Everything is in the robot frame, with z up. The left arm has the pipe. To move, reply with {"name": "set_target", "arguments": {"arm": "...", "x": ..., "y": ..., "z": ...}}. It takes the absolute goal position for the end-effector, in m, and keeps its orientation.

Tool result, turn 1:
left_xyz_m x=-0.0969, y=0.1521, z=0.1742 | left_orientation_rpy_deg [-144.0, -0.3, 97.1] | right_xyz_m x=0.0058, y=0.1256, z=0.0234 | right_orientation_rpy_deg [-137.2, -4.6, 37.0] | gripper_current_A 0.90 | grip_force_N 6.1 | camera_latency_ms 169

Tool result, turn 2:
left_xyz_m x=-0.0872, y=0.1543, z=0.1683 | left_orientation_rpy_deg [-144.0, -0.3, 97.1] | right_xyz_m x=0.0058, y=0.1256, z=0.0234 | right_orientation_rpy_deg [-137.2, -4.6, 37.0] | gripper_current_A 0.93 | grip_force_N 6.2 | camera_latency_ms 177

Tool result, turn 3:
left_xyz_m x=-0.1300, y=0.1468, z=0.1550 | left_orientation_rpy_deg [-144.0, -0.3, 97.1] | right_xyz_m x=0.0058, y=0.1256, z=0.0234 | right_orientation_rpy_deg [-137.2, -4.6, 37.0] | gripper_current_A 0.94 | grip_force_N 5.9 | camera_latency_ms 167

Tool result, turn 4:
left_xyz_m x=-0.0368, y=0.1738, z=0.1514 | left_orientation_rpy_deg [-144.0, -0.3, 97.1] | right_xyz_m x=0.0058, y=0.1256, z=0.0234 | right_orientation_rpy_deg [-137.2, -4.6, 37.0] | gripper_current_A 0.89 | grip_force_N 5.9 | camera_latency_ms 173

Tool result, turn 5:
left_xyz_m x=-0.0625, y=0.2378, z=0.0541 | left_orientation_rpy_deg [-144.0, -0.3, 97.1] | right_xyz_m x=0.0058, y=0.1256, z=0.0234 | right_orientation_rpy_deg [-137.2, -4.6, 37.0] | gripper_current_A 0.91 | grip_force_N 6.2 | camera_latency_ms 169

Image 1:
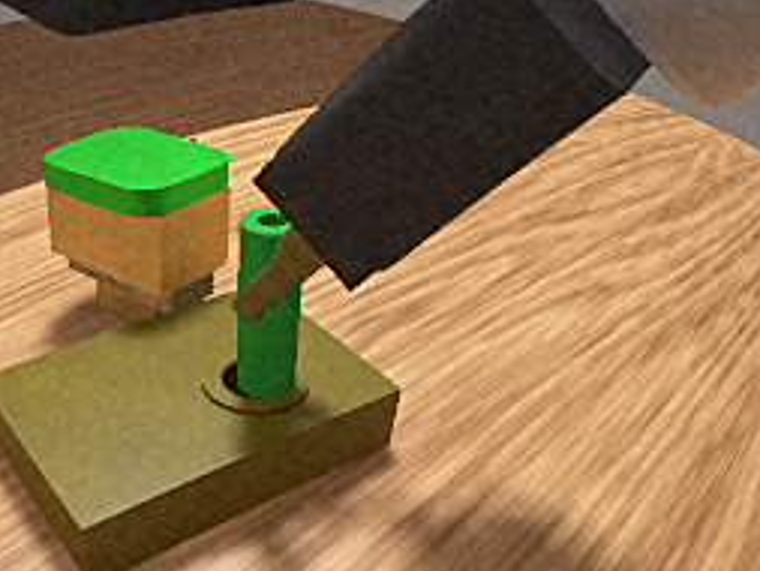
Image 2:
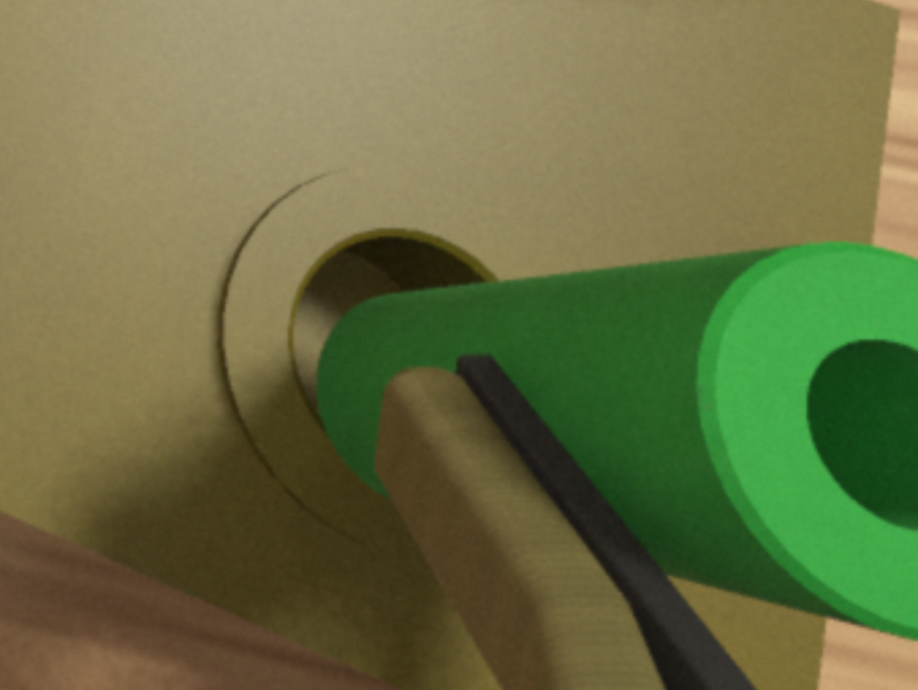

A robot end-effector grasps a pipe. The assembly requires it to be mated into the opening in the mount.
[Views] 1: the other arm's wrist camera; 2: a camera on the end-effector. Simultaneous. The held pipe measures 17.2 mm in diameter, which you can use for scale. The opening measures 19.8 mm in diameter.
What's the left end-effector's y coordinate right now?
0.2378 m
